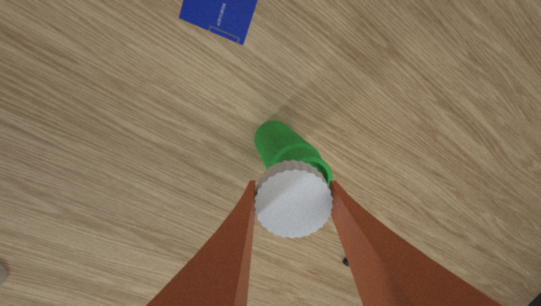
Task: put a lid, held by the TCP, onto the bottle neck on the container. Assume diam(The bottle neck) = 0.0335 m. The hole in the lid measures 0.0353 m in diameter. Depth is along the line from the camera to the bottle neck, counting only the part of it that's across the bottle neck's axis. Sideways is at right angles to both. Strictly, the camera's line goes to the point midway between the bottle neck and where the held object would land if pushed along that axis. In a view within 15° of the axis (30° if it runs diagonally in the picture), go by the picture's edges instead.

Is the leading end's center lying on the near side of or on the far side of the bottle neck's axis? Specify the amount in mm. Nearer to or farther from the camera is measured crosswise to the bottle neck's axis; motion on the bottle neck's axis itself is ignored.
8.2 mm to the near side
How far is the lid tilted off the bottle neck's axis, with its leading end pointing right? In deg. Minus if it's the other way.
+10
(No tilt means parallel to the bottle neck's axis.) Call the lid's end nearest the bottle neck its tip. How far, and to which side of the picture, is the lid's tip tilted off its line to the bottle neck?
10° to the right
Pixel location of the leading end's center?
(291, 193)
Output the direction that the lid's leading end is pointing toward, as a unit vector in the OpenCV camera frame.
[0.00, -0.33, 0.94]
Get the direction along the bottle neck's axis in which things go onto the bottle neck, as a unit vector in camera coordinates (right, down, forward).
[-0.20, -0.32, 0.93]
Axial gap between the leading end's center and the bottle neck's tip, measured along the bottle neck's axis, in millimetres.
13.0 mm
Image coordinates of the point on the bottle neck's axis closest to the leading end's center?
(315, 192)
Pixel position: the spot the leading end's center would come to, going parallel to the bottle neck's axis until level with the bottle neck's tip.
(285, 183)
